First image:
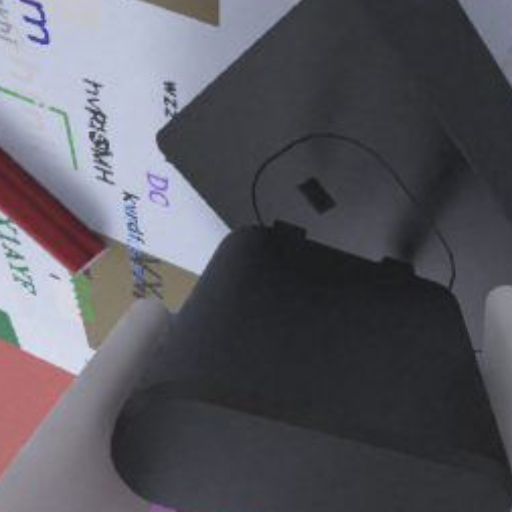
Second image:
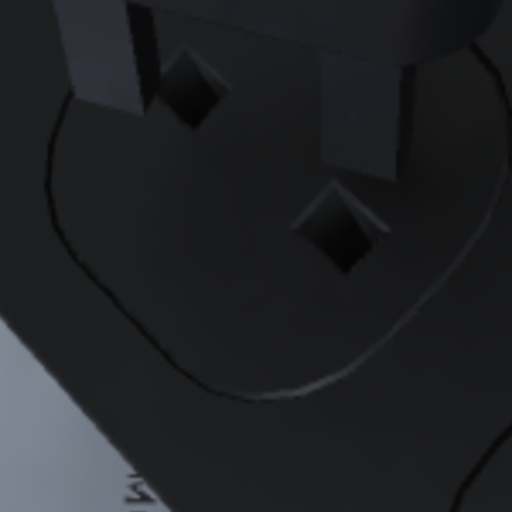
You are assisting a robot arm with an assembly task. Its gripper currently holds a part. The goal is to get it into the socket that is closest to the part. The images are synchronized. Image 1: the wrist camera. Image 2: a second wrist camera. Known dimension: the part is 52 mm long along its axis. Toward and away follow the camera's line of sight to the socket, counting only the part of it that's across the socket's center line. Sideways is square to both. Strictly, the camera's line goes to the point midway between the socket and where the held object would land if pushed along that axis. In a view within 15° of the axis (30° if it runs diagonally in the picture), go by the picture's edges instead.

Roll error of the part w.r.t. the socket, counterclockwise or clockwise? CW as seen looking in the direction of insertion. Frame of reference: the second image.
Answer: Counterclockwise
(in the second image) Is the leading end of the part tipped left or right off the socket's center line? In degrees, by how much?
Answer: 24° left
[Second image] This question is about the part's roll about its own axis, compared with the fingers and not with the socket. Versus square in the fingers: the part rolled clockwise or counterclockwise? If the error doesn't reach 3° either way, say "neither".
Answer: Clockwise
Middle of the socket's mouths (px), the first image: (350, 237)
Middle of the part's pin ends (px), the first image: (342, 250)
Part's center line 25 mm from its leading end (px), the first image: (336, 327)
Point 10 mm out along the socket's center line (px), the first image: (330, 268)
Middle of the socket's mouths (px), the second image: (260, 155)
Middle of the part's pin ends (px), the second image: (241, 126)
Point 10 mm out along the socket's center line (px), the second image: (208, 82)
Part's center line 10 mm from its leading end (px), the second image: (231, 17)
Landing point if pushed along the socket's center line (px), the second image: (261, 155)
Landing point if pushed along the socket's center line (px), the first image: (351, 237)
